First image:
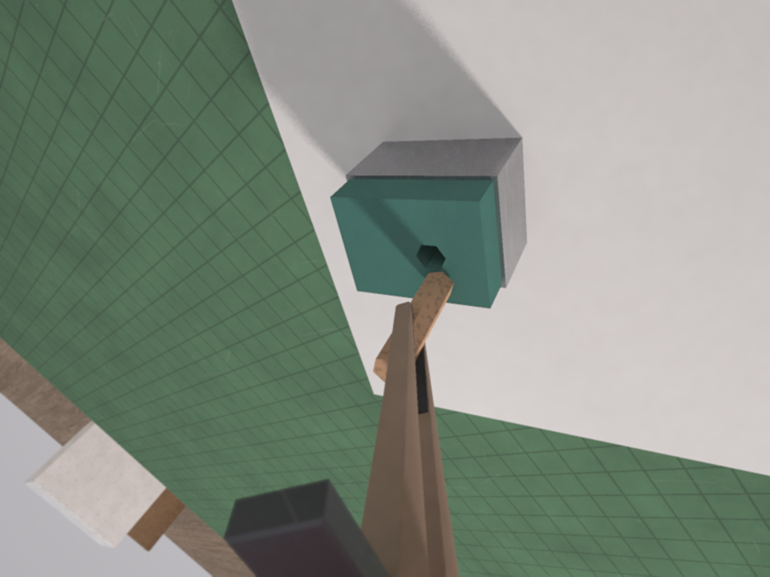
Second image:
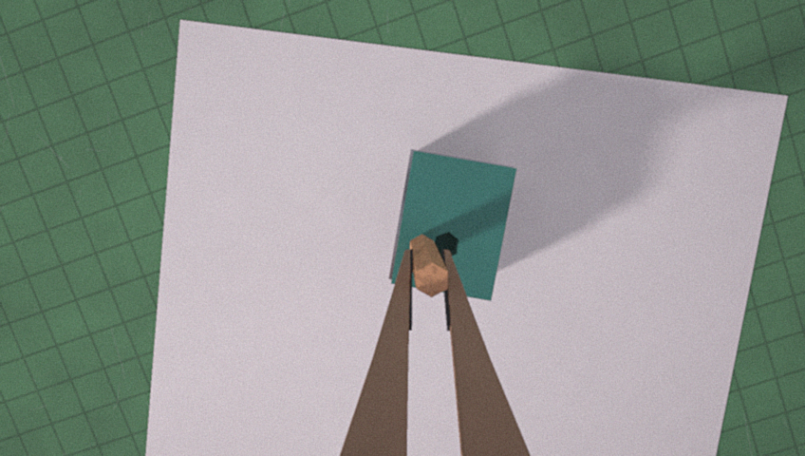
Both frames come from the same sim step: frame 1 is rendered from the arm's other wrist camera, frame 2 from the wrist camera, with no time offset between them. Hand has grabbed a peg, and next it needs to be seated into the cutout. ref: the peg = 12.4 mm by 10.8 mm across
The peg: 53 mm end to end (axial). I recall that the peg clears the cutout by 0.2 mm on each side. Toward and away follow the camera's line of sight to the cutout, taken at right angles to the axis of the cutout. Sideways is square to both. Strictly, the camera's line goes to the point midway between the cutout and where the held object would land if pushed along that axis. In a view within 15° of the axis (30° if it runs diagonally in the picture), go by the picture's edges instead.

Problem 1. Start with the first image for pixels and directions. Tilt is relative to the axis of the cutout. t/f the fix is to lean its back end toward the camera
false
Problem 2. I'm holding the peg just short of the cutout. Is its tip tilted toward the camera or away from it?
Away from the camera.
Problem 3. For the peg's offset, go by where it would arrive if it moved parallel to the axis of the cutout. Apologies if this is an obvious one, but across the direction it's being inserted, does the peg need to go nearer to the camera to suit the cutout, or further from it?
nearer
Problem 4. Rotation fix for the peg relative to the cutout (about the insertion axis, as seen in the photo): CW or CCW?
CW
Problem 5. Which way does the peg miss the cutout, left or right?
right
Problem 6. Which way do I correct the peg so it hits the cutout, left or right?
left
